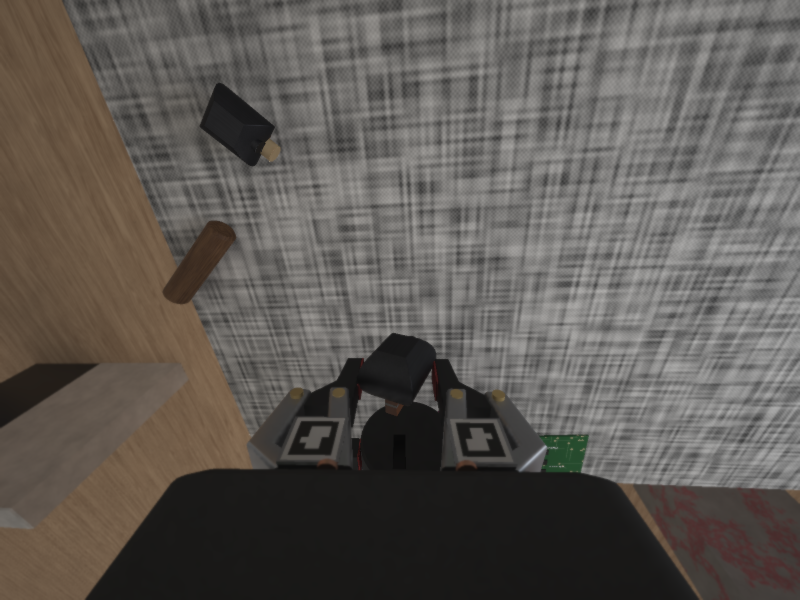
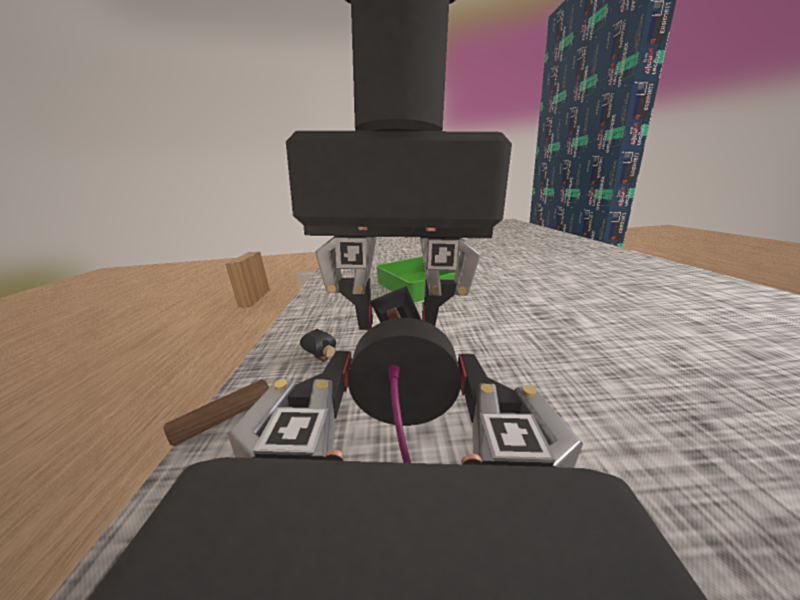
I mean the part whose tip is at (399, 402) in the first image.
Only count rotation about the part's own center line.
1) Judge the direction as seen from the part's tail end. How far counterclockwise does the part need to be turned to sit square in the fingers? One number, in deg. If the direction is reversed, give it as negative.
24
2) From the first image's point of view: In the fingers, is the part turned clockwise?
yes
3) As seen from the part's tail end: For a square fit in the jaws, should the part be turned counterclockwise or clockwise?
counterclockwise
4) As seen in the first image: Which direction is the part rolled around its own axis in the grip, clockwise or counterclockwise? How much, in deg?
clockwise, 24°
